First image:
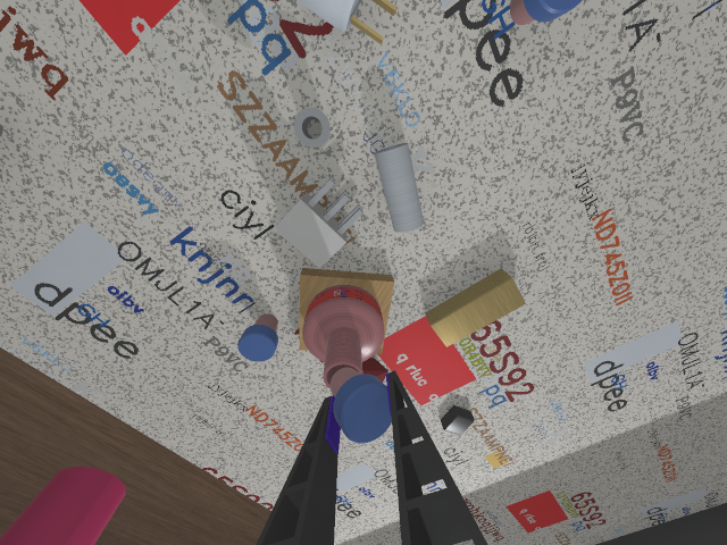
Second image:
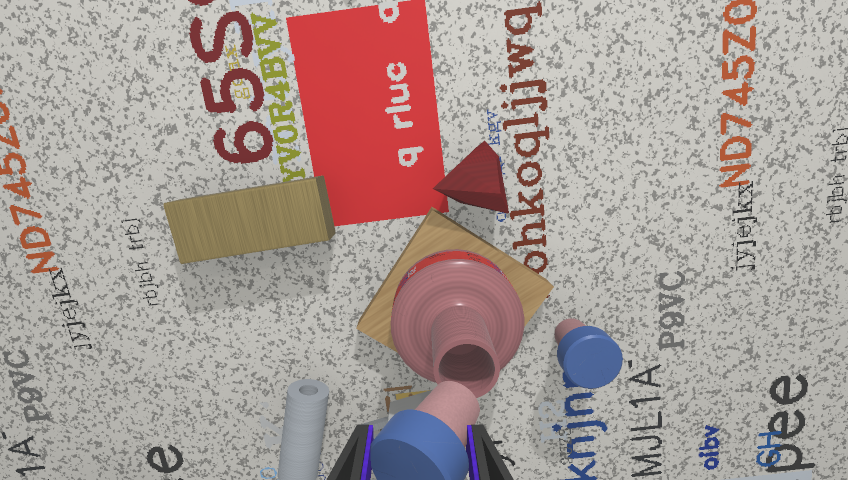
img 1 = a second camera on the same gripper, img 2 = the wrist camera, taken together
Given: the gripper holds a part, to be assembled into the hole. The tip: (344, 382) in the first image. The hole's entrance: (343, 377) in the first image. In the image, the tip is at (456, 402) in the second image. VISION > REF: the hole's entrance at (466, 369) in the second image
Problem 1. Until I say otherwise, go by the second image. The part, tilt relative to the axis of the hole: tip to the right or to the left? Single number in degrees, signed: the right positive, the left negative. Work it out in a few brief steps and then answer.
Tip at (456, 402)
30 mm back along its center line: (410, 473)
If it were straight, that would be at (465, 469)
The difference has a component of 56.3 px to the left
At about 3.82 px/mm, that's 56.3 / 3.82 = 14.7 mm
Its rear end leans asin(14.7 / 30) = 29° that way, so its tip points to the right
Final answer: +29
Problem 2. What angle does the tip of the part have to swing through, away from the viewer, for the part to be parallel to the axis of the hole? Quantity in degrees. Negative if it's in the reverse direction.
+4
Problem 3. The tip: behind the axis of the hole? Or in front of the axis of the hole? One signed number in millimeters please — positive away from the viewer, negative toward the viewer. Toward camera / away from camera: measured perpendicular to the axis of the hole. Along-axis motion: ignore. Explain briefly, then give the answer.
The second image: tip at (456, 402), hole at (466, 369)
The first image: tip at (344, 382), hole at (343, 377)
Let g be the gap along the axis, d the offset away from the second image's camera, and s the offset to the right in the second image
s ≈ -5.3 mm
In the second image it looks 9.3 mm out along the axis: 0.49 g + 0.87 d + 0.03 s = 9.3
In the first image it looks 2.5 mm out along the axis: 0.72 g - 0.54 d + 0.43 s = 2.5
Solving: g = 10.4 mm, d = 5.0 mm
Final answer: +5.0
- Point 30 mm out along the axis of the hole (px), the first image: (342, 426)
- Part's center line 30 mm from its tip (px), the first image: (368, 412)
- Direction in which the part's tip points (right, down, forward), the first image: [-0.40, -0.06, 0.91]
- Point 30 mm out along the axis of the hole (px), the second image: (477, 423)
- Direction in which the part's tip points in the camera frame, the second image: [0.47, -0.34, 0.81]
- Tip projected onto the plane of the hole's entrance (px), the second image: (453, 385)
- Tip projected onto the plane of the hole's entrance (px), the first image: (345, 367)
